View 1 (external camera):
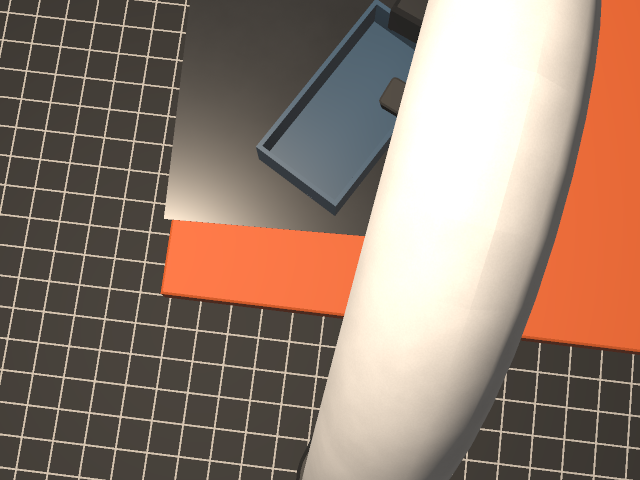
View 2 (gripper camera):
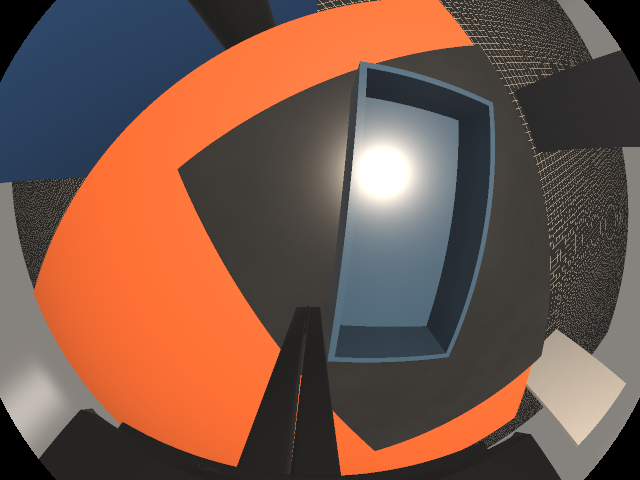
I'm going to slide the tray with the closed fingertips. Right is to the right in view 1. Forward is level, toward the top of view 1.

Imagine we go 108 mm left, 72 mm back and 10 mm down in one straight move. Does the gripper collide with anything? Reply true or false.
true
